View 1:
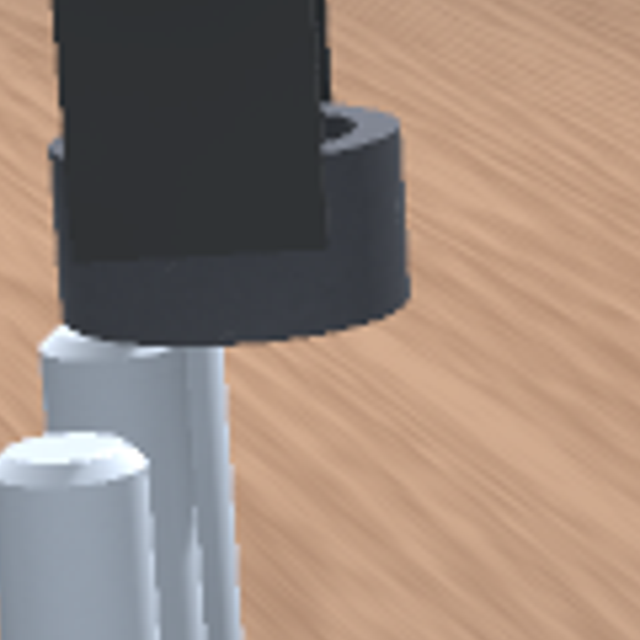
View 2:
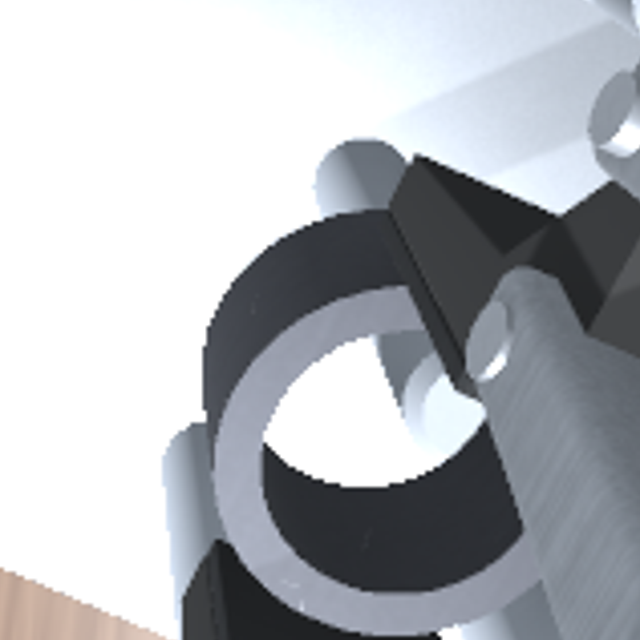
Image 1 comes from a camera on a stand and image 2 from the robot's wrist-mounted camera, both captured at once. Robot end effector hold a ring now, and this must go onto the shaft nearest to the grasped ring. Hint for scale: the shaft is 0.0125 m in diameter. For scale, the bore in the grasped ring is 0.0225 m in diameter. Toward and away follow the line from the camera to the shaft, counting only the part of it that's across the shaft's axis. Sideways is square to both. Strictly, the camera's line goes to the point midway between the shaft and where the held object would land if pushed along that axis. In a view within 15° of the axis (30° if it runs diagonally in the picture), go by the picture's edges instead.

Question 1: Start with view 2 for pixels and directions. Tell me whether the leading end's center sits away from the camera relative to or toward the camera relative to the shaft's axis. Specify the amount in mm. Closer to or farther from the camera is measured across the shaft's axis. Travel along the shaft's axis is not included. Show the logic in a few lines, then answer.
View 2: leading end at [370, 369], shaft at [475, 412]
View 1: leading end at [235, 309], shaft at [110, 326]
Let g be the gap along the axis, d the offset away from view 2's camera, and s the offset to the right in view 2
s ≈ -6.9 mm
In view 2 it looks -6.8 mm out along the axis: 0.53 g + 0.85 d + 0.04 s = -6.8
In view 1 it looks 0.7 mm out along the axis: 0.98 g + 0.16 d - 0.15 s = 0.7
Solving: g = 1.0 mm, d = -8.3 mm
Final answer: toward, 8.3 mm
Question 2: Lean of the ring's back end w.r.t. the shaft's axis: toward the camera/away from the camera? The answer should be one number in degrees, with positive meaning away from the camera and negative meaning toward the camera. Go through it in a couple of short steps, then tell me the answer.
Leading end at [370, 369]
10 mm back along its center line: [393, 430]
If it were straight, that would be at [393, 428]
The difference has a component of 1.0 px away from the camera
At about 11.34 px/mm, that's 1.0 / 11.34 = 0.1 mm
Its back end leans asin(0.1 / 10) = 1° that way, so its leading end points toward the camera
Final answer: 1
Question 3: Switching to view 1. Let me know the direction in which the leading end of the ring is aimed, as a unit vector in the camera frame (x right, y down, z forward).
[0.07, 0.97, 0.24]
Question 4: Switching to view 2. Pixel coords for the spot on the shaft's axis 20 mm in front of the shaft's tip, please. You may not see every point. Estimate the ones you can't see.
[542, 547]
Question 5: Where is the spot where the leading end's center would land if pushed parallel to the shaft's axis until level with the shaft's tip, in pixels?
[368, 363]
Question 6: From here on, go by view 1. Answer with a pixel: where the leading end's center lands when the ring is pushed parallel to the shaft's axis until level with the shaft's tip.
[236, 320]
